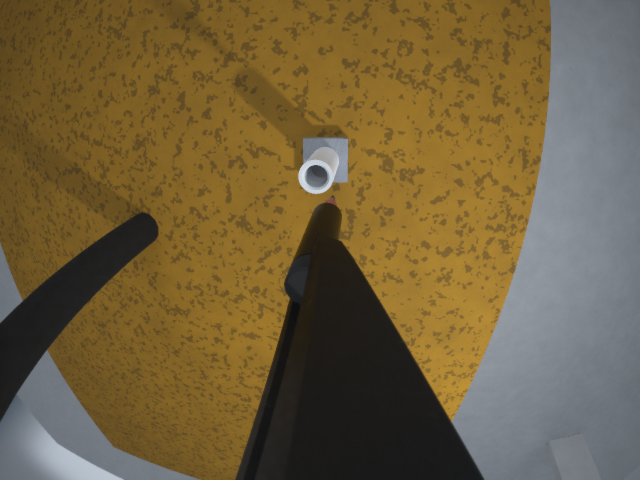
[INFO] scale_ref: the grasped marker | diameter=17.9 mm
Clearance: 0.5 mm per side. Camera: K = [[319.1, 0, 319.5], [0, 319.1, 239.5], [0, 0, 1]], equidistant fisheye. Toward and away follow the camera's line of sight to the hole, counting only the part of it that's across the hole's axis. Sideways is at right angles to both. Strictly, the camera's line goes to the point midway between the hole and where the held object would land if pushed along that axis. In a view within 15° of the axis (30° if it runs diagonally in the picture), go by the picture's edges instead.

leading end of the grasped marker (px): (332, 196)
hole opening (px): (315, 176)
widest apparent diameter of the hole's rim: 24 px
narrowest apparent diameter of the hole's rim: 22 px
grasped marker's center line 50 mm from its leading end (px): (325, 221)
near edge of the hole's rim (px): (320, 166)
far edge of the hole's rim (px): (311, 187)
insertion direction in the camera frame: [0.12, -0.41, 0.90]
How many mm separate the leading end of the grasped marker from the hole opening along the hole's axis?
Can't tell exactly at this size: probably 25 to 52 mm. A closer look would settle it.
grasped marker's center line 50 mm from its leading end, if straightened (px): (325, 221)
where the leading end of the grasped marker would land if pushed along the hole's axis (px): (335, 186)
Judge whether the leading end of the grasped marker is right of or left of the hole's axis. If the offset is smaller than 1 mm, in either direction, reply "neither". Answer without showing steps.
right
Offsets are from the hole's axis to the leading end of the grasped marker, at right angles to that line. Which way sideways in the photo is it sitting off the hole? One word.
right
